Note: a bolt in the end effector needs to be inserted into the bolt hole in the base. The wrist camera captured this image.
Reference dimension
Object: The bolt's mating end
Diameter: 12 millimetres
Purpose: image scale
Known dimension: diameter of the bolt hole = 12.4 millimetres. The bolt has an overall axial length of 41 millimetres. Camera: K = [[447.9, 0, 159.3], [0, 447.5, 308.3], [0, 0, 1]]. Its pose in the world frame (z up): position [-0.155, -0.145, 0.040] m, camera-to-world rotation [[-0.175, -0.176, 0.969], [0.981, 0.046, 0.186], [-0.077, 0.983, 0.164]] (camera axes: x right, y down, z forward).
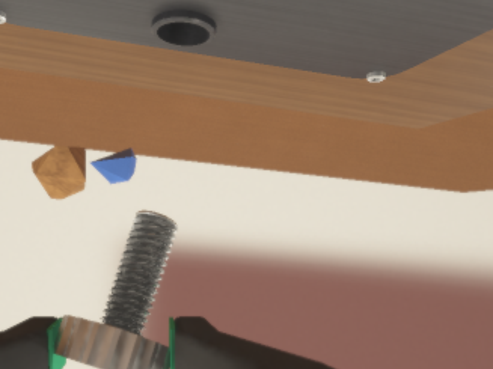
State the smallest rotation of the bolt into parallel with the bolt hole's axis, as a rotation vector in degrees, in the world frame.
[-16, 15, 0]
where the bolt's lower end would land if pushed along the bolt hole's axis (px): (170, 44)
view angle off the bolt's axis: 71°
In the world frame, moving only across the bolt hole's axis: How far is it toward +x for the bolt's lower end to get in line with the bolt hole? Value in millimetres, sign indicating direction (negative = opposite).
-6.2
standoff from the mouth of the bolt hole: 42.4 mm
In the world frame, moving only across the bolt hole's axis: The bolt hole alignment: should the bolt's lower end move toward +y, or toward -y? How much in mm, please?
+y, 1.8 mm
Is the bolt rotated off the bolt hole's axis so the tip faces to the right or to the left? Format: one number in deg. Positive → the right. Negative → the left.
13
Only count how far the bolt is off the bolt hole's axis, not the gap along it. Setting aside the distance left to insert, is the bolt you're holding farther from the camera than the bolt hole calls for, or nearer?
Farther
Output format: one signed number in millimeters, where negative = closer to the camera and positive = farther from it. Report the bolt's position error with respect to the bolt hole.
5.8
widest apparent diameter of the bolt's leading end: 44 px
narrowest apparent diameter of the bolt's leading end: 14 px
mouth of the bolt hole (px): (183, 34)
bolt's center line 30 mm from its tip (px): (120, 329)
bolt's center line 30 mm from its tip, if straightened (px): (148, 332)
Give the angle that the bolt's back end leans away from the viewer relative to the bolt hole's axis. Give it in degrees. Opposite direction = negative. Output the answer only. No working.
-18
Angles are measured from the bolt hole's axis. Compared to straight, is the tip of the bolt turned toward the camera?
No
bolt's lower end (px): (157, 220)
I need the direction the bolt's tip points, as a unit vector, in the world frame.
[0.25, 0.28, -0.93]
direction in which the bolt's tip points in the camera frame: [0.30, -0.94, 0.14]
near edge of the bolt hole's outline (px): (184, 22)
